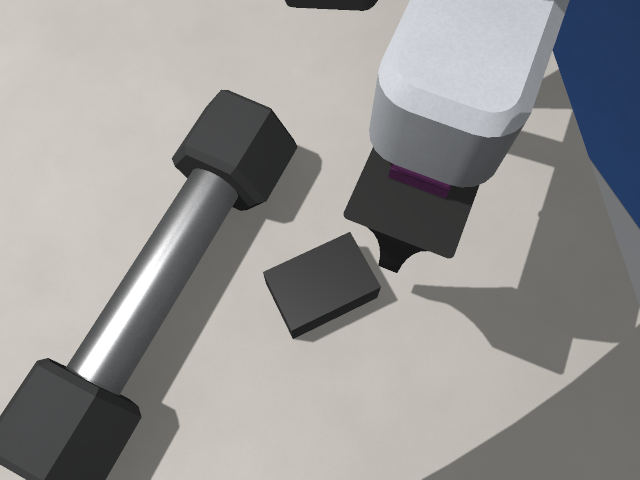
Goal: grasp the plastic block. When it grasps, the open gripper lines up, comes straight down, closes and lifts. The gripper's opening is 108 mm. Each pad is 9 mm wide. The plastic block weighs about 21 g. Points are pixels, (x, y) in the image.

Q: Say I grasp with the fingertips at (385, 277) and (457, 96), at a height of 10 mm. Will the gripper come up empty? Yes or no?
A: Yes
